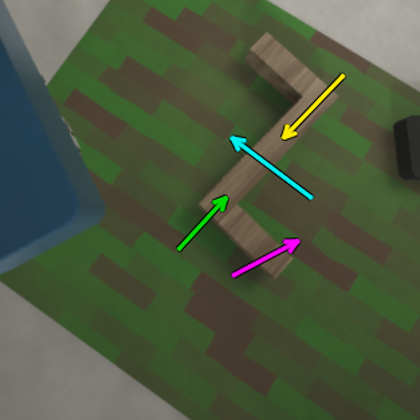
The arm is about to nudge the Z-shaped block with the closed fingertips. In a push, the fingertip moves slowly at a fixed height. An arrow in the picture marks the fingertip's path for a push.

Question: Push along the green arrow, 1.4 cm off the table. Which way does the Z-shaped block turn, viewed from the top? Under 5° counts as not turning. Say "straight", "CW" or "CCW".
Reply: straight
